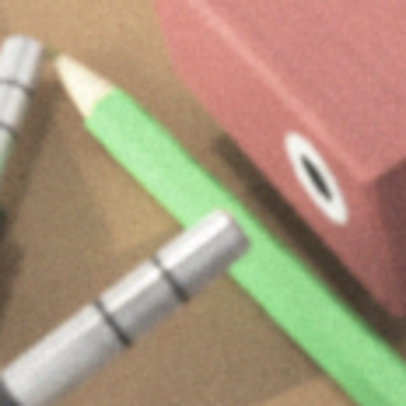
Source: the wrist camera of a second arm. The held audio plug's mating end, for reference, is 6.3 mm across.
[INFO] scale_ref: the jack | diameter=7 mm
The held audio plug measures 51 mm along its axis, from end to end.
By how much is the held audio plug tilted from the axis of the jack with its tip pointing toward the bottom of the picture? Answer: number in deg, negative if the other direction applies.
-5
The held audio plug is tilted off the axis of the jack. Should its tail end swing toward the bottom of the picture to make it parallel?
No
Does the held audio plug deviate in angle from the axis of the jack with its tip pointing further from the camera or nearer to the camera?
Nearer
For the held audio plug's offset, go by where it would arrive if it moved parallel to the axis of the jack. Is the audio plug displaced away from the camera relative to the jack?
No
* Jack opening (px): (316,178)
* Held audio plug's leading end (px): (239,226)
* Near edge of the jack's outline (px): (322,174)
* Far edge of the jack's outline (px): (310,182)
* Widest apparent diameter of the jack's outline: 59 px
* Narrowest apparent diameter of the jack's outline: 15 px
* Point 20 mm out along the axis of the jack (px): (168,272)
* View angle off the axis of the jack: 76°
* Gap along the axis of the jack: 11.3 mm
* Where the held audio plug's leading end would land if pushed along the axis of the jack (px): (323,173)
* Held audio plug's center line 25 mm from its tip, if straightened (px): (38,353)
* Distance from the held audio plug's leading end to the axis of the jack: 4.0 mm
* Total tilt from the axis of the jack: 9°
